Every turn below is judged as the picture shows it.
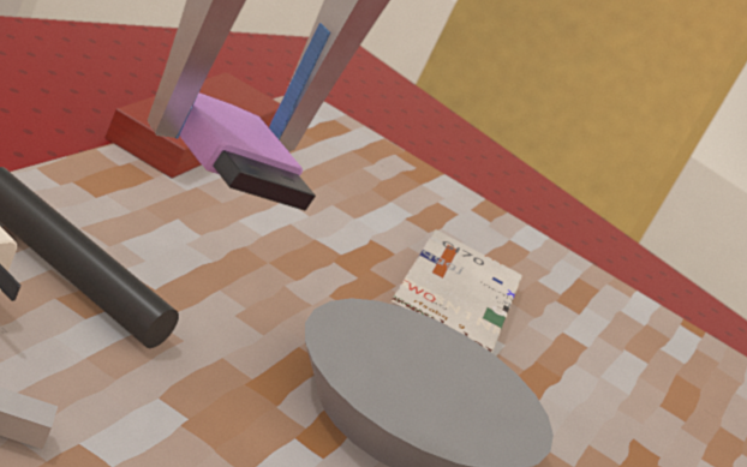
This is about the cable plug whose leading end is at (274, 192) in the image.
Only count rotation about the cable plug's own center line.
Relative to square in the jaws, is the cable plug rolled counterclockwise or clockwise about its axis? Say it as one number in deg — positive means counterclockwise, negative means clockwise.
-10
